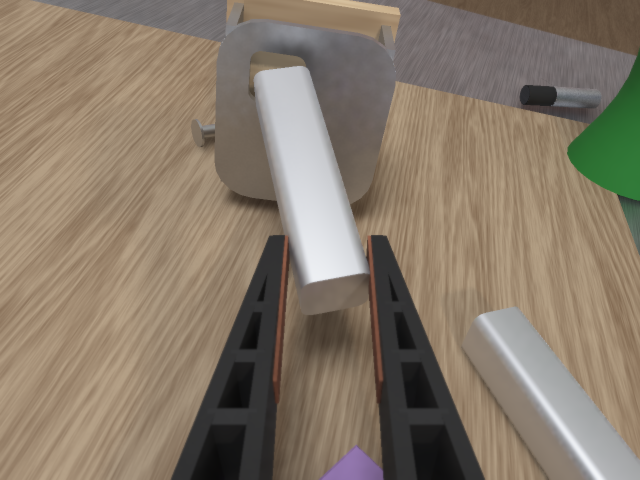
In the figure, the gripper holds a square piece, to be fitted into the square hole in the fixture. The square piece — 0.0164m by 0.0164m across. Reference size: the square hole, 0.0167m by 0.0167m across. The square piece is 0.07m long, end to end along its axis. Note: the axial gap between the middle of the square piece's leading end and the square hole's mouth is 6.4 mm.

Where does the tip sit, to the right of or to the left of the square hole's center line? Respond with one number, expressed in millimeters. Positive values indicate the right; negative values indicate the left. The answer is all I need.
2.2

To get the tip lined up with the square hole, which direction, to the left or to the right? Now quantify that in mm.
Left, 2.2 mm

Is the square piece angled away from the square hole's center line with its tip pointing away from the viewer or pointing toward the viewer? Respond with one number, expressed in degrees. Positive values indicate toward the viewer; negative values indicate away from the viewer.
13

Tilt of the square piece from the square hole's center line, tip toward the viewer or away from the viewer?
Toward

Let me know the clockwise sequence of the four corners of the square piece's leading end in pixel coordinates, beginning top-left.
(252, 71), (309, 64), (309, 107), (256, 114)

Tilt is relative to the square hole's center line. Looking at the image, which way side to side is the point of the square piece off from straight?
Left

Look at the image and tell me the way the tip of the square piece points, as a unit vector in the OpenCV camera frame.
[-0.22, -0.82, 0.53]

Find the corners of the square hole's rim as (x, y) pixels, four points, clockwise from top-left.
(250, 49), (307, 57), (300, 108), (247, 101)

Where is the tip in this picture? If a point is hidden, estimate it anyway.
(282, 90)

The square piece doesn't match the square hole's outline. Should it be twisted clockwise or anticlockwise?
clockwise

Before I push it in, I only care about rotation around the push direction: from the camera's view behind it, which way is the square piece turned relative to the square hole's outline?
Counterclockwise

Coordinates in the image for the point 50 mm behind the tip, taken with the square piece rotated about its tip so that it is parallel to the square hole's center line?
(267, 189)

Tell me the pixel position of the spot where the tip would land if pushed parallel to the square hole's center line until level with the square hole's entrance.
(283, 80)

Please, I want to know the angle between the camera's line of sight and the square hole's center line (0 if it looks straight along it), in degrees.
26 degrees

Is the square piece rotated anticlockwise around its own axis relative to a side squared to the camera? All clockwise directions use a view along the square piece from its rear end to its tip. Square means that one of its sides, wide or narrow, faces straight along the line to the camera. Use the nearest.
No

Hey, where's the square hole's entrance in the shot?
(276, 79)
